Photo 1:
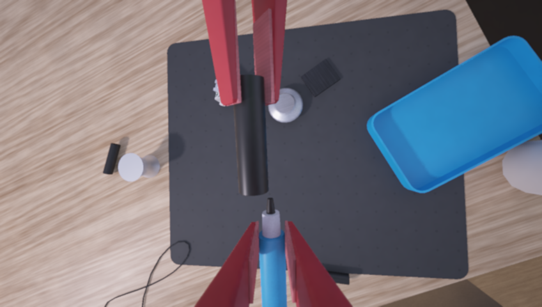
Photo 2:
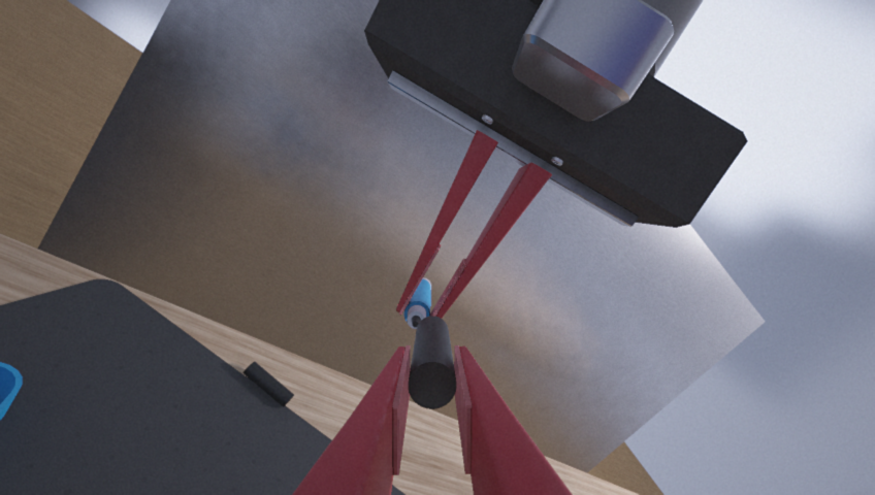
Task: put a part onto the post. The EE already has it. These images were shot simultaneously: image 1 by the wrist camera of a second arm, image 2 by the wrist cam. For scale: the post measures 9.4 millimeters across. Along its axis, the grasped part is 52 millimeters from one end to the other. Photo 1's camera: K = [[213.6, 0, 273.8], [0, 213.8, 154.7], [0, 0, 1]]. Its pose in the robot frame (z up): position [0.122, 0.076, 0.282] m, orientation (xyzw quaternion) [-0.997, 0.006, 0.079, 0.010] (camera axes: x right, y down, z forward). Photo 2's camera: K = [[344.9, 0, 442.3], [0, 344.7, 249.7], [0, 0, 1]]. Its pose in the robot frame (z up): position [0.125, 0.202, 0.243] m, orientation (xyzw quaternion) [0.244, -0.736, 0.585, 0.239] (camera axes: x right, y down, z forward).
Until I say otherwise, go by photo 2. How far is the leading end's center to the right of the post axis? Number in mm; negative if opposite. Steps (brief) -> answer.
Leading end at (432, 331), post at (415, 324)
Gap along the axis ≈ 4.7 mm
Pushed straight on, it lands at (432, 328)
Its miss has a component of 17.4 px right
Scale that way ≈ 2.22 px/mm
Offset = 17.4 / 2.22 = 7.8 mm
Final answer: 7.8
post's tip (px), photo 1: (270, 198)
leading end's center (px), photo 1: (253, 191)
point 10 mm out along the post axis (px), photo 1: (269, 178)
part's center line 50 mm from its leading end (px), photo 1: (248, 81)
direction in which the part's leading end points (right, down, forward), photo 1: [0.04, 0.99, 0.15]
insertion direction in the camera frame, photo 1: [0.04, 0.99, 0.15]
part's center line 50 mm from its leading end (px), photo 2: (432, 383)
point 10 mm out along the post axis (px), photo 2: (414, 331)
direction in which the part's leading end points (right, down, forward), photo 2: [-0.03, -0.07, 1.00]
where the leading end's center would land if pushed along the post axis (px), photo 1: (254, 200)
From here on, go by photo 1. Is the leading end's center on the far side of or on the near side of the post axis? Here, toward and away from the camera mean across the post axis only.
near side
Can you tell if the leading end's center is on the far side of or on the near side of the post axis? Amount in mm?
near side, 1.9 mm
